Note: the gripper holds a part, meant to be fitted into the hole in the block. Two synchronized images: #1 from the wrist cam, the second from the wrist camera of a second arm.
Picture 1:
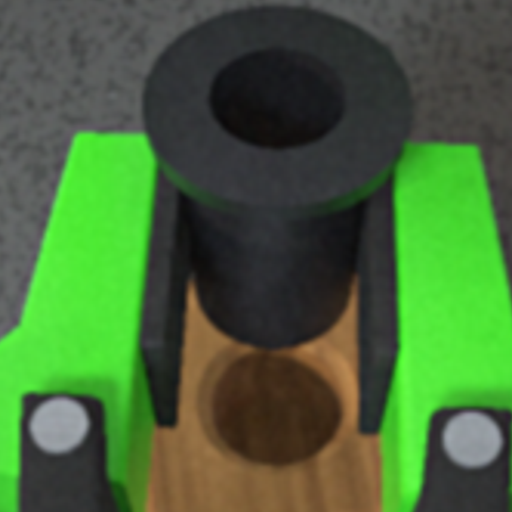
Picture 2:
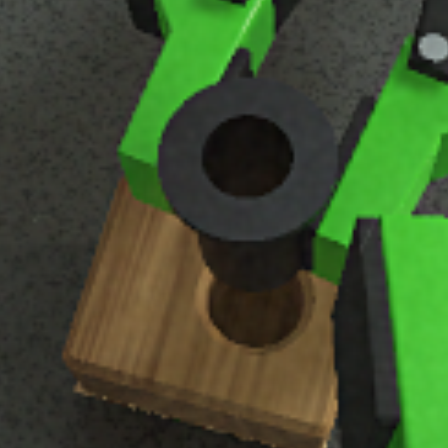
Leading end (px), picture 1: (273, 279)
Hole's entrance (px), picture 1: (277, 398)
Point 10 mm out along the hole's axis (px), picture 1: (275, 363)
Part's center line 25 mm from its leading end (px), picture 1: (276, 131)
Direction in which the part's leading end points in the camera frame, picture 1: [-0.01, 0.54, 0.84]
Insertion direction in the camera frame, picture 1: [0.03, 0.54, 0.84]
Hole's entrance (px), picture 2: (255, 296)
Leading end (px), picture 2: (255, 238)
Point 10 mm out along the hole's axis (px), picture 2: (255, 279)
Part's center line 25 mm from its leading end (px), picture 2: (248, 171)
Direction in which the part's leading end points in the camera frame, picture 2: [0.13, 0.27, 0.96]
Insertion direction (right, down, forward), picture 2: [0.09, 0.25, 0.96]
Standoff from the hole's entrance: 29.9 mm
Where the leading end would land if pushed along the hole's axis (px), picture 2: (254, 295)
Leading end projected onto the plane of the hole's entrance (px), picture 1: (278, 399)
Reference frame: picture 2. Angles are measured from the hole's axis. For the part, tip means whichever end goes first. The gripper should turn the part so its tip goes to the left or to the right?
So the tip goes to the left.
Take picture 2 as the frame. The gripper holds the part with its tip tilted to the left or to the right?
The tip is tilted to the right.
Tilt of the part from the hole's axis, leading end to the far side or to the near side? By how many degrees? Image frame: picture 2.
Near side, 0.8°
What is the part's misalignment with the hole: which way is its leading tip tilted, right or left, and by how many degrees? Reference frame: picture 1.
Left, 2.1 degrees
